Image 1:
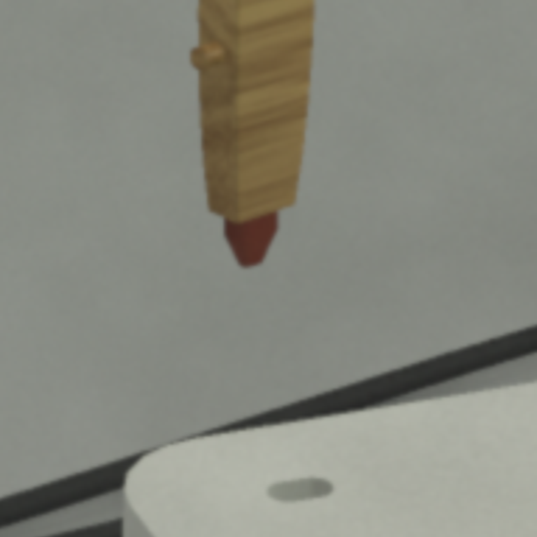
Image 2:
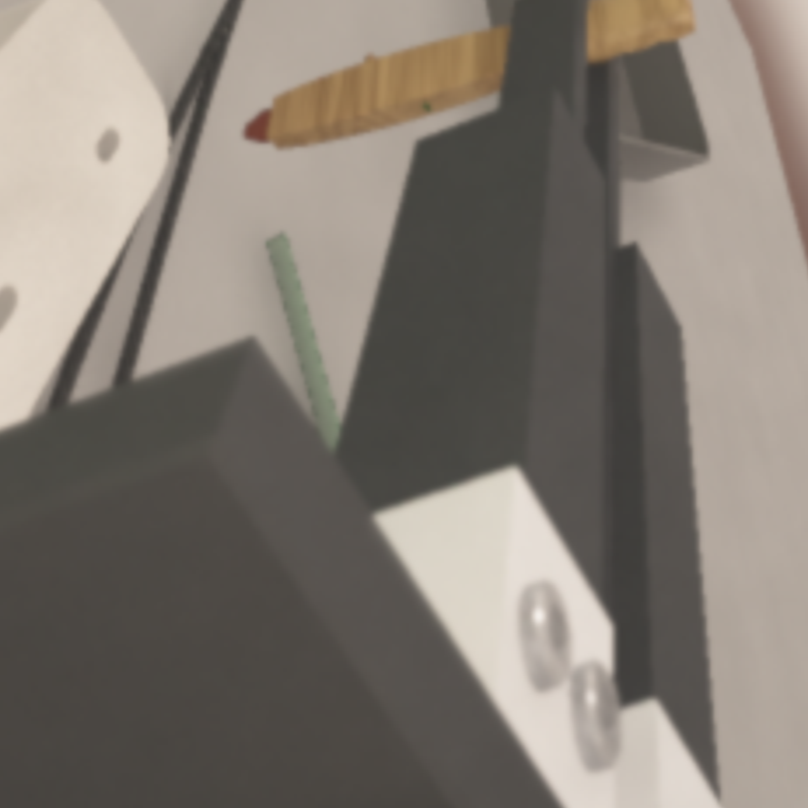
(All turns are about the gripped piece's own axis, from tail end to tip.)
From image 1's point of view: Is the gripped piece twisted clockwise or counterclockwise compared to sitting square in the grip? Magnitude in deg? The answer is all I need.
Counterclockwise, 22.1 degrees
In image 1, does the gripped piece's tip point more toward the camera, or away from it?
Away
